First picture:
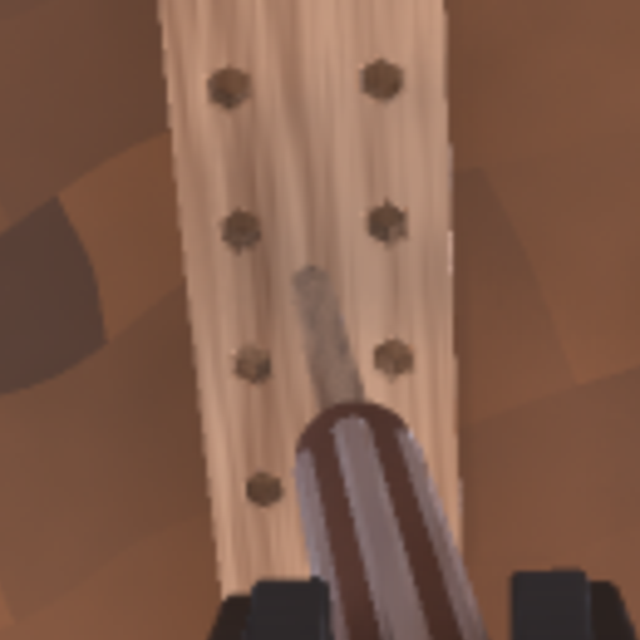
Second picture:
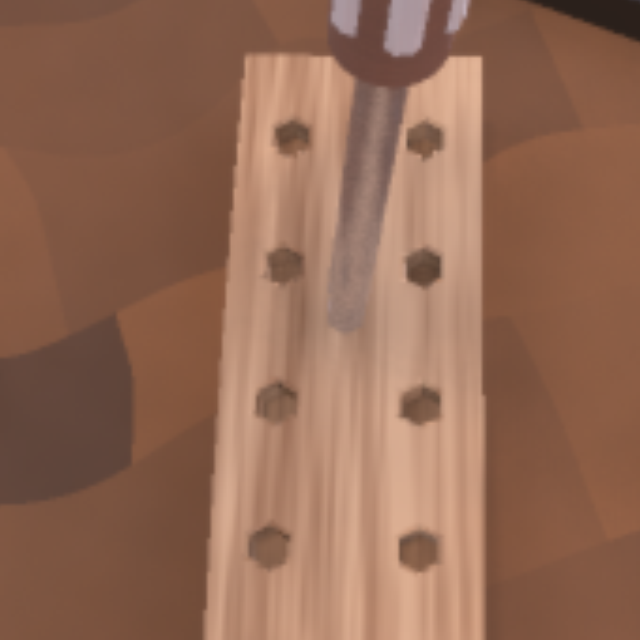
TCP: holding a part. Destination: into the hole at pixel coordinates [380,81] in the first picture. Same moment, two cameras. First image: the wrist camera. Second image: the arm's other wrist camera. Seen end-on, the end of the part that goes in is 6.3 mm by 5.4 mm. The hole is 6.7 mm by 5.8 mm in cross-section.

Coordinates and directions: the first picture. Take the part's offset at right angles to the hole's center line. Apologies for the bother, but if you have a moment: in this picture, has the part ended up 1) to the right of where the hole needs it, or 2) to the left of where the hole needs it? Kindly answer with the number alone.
2
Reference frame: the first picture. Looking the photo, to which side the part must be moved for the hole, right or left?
Right
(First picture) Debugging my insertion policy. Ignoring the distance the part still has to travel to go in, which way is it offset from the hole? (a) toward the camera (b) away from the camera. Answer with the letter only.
b
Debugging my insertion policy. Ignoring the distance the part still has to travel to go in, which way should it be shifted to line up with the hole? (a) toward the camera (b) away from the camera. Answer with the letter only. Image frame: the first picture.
a
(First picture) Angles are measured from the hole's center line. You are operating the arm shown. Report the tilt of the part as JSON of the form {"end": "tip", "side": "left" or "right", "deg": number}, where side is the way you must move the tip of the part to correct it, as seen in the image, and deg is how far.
{"end": "tip", "side": "right", "deg": 7}
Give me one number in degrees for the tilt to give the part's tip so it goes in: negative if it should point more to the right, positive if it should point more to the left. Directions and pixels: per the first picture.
-7°
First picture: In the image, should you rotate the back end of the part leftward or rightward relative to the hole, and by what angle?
Leftward, 7°
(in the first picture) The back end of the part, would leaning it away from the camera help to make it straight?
Yes
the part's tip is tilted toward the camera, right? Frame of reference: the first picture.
no
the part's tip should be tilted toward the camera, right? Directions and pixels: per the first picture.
yes
